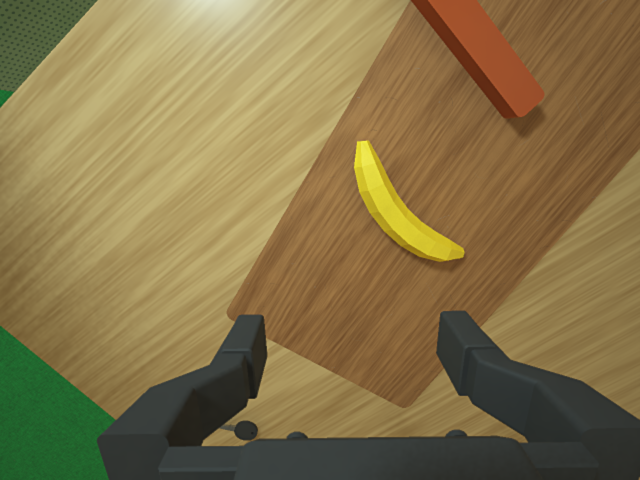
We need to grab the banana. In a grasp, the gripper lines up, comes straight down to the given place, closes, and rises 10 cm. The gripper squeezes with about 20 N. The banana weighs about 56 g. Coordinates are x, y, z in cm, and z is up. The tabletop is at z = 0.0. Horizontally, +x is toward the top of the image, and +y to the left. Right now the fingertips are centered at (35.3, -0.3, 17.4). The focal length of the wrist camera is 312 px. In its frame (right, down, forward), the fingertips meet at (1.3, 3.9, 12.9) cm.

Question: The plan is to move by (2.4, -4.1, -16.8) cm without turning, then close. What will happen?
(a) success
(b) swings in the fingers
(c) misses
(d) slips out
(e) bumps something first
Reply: a

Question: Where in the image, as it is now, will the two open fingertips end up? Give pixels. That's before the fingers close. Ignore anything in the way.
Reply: (342, 203) and (420, 201)

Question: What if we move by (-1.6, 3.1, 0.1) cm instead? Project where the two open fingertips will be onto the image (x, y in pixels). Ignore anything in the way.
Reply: (196, 367) and (361, 365)

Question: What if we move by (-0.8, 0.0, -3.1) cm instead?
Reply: (277, 313) and (414, 311)

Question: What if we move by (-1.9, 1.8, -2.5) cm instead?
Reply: (240, 339) and (379, 336)

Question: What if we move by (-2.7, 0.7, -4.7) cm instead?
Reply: (271, 328) and (392, 326)
